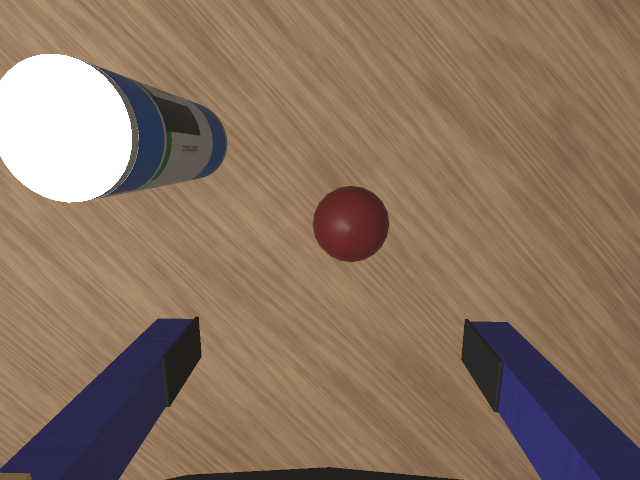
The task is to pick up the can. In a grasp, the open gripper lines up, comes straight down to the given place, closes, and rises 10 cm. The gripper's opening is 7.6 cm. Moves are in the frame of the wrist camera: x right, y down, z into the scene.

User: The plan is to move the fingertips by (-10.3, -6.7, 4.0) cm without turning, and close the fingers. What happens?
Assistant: It's held firmly, and lifts cleanly.
